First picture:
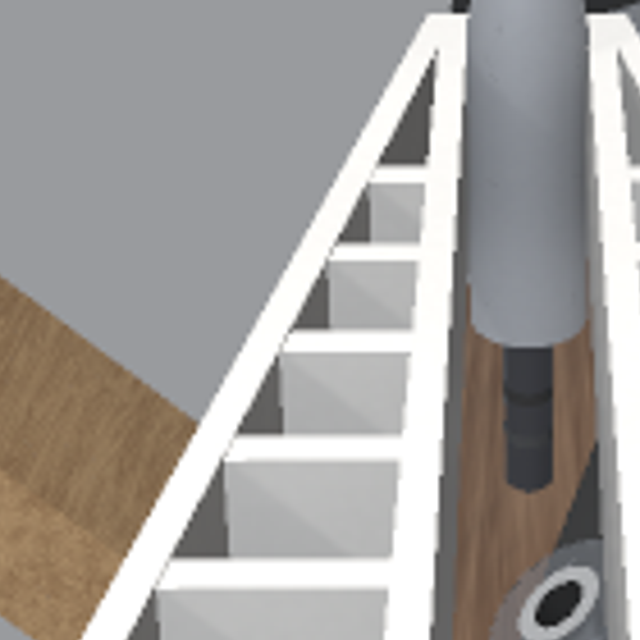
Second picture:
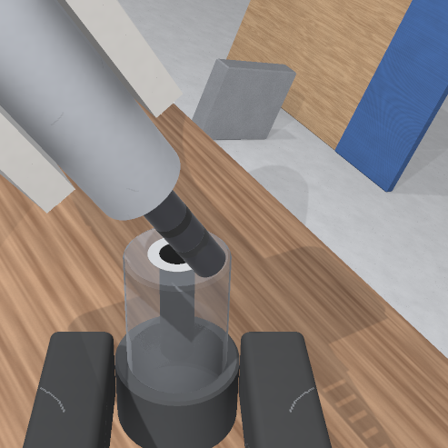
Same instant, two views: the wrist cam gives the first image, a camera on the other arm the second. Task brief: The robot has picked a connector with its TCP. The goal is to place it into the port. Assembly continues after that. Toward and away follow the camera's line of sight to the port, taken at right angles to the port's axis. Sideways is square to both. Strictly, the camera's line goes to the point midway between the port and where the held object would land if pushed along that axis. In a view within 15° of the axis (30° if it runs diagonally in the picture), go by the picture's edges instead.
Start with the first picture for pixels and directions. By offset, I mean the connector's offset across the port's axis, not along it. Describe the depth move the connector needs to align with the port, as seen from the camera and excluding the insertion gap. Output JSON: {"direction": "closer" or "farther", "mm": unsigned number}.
{"direction": "closer", "mm": 7.4}
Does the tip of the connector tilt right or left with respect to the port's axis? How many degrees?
30.4° left
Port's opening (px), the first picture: (559, 604)
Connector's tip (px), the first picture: (529, 482)
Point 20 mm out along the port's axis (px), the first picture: (392, 404)
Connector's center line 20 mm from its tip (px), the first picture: (528, 239)
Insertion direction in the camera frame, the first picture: [0.55, 0.76, 0.35]
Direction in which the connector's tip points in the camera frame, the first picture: [0.01, 0.92, 0.40]
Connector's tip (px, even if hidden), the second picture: (212, 264)
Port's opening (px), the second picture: (177, 253)
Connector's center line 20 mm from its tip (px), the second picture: (101, 137)
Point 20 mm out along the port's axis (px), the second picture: (177, 86)
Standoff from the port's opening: 4.3 mm
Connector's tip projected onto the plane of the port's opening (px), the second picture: (211, 298)
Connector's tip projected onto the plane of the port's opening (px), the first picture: (562, 522)
